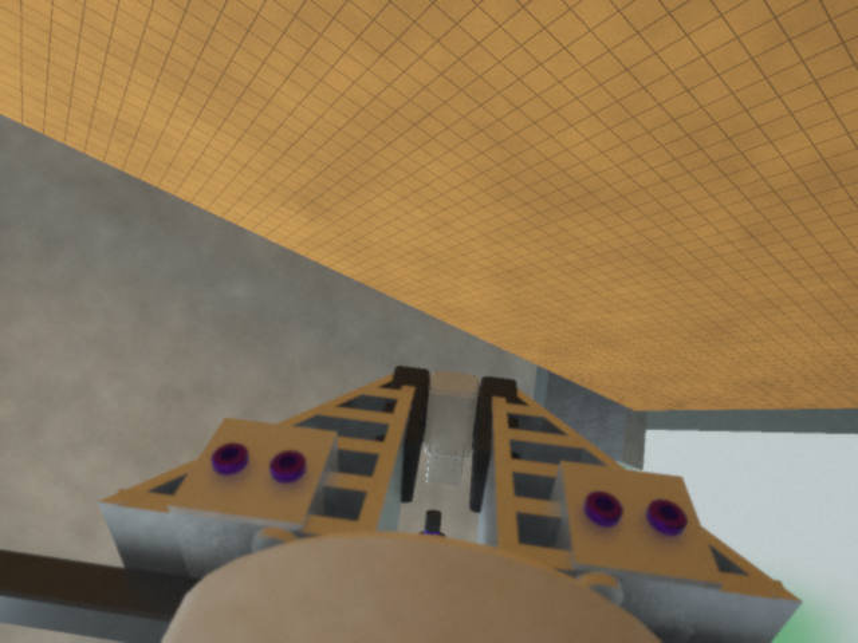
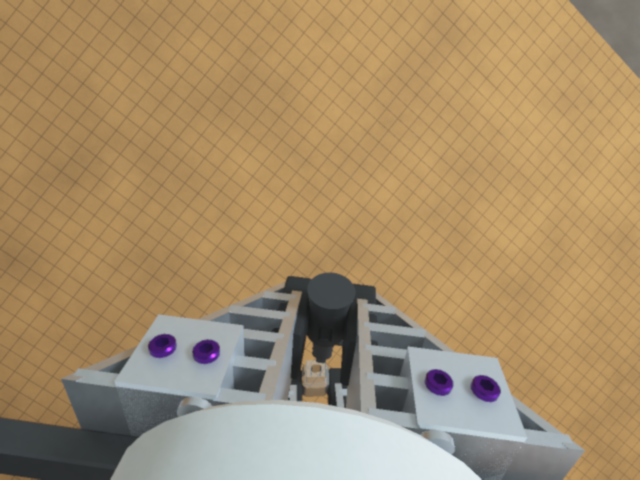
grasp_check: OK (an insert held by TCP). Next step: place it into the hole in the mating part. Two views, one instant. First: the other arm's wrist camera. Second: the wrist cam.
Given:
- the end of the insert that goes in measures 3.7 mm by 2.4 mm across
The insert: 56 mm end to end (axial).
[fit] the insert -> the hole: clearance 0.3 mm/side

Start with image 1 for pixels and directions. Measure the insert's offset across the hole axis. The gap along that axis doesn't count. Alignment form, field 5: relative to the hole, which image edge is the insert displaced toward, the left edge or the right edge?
Left edge
